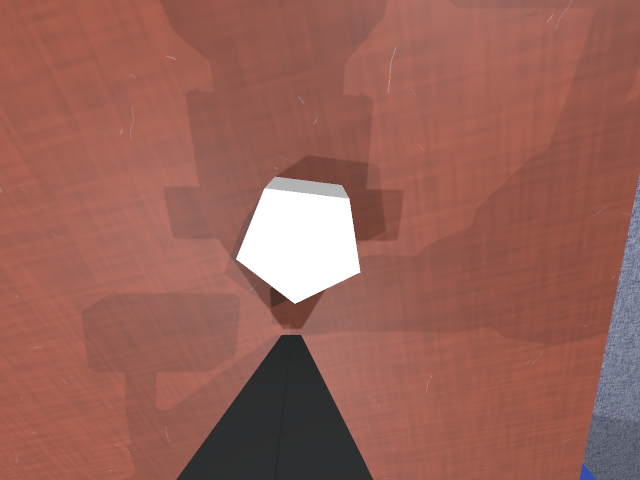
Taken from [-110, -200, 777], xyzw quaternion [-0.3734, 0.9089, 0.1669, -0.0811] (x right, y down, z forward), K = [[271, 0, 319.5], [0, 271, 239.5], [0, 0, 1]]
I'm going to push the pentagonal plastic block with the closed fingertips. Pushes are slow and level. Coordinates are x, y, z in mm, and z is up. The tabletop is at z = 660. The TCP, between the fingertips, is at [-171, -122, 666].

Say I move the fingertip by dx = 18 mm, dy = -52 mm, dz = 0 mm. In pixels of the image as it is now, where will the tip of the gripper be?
[341, 249]

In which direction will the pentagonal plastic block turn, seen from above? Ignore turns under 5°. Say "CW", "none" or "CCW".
CCW
